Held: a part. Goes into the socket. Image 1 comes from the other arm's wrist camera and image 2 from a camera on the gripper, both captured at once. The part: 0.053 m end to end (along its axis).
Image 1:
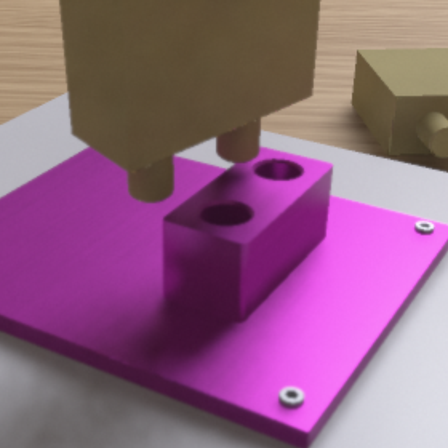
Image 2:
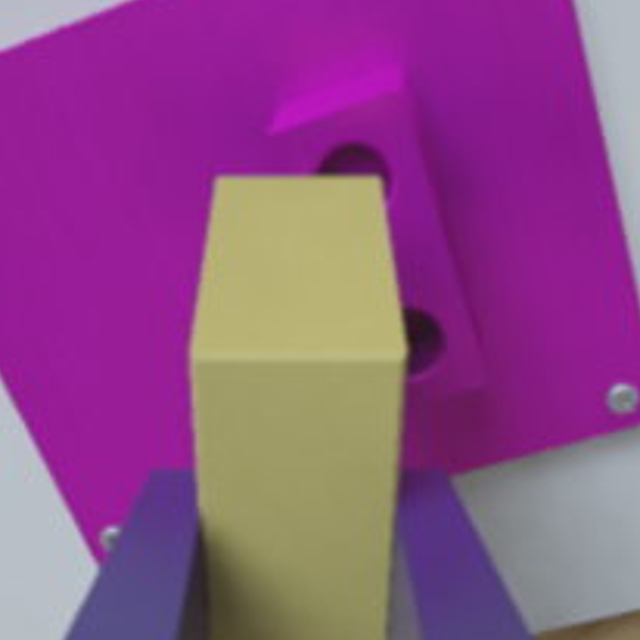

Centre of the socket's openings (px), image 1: [253, 190]
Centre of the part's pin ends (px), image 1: [195, 172]
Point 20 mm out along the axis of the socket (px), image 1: [258, 89]
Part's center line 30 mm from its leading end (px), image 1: [195, 25]
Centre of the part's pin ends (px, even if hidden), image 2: [298, 312]
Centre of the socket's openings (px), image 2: [381, 267]
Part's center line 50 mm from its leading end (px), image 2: [298, 546]
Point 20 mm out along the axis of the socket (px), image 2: [377, 325]
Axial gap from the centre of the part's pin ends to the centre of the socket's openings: 2 mm
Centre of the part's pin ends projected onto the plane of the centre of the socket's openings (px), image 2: [299, 308]
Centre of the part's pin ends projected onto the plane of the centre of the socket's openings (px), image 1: [195, 179]
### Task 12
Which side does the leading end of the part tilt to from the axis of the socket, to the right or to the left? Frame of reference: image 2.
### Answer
Left
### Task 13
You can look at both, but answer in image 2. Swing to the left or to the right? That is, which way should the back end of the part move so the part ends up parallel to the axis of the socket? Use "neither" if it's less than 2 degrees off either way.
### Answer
Left
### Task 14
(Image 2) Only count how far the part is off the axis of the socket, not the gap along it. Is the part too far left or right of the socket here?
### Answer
left
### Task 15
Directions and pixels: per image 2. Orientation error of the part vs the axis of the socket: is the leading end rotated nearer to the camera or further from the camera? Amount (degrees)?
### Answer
Nearer, 5 degrees
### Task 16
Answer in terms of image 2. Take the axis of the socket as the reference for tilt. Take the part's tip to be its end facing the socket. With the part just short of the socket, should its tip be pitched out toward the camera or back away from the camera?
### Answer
Back away from the camera
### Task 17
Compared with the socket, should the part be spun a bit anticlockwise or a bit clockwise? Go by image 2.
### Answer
anticlockwise
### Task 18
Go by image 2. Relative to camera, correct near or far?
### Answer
Near
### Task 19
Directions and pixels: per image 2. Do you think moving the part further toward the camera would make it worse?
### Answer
No
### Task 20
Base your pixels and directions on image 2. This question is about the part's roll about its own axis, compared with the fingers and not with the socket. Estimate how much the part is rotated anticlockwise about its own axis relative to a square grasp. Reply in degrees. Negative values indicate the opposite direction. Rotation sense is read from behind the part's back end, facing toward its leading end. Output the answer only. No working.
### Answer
0
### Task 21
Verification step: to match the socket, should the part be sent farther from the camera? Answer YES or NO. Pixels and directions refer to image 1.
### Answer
NO
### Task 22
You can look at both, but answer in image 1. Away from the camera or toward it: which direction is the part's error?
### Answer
Away from the camera.
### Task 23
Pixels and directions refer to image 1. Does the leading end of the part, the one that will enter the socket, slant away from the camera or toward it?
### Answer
away
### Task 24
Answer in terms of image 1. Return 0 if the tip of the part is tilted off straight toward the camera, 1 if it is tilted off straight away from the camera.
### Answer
1
